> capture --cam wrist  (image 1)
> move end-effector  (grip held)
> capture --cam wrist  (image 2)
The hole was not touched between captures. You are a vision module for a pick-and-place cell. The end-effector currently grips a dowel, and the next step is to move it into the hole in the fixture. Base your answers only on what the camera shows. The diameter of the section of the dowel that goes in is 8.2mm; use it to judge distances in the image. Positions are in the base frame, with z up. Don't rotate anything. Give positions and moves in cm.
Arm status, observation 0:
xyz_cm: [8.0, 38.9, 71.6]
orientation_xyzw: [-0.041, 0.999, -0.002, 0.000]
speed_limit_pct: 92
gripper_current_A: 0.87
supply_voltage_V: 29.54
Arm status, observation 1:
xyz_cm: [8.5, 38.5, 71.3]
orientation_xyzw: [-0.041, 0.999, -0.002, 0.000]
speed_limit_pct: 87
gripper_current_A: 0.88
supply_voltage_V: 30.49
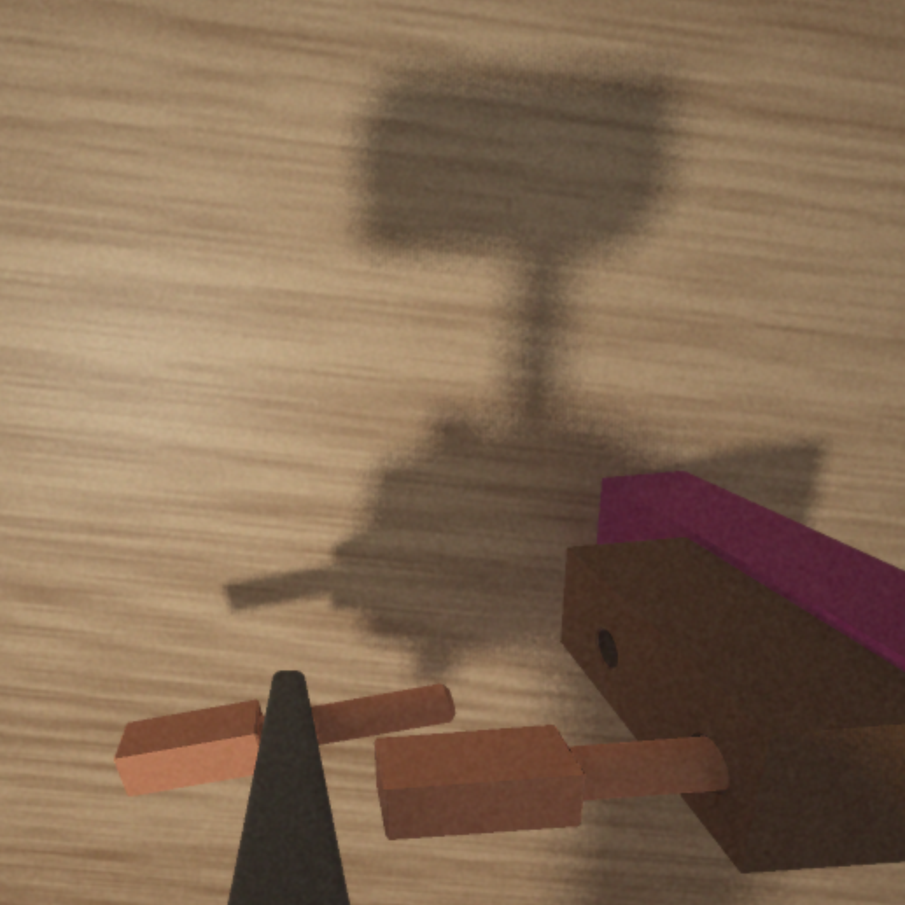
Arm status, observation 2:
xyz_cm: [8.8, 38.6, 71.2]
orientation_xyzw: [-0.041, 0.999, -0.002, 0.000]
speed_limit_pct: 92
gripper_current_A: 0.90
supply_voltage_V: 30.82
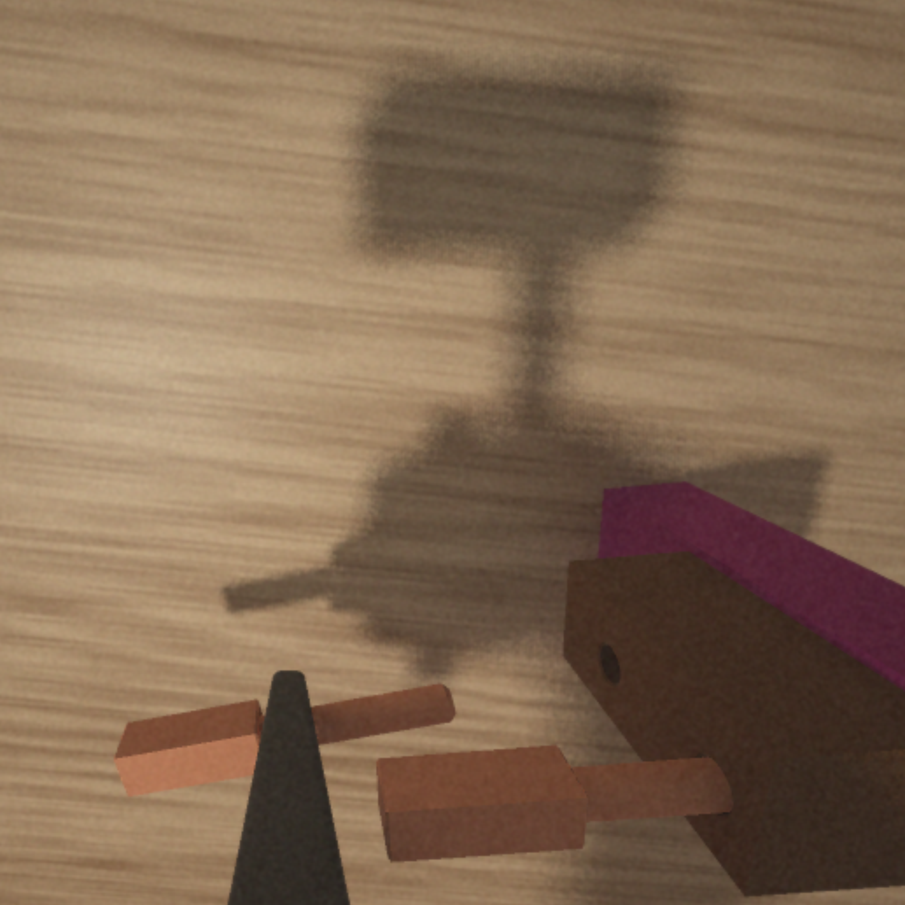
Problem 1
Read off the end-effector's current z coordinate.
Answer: 71.2 cm
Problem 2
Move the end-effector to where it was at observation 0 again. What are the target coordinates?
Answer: [8.0, 38.9, 71.6]
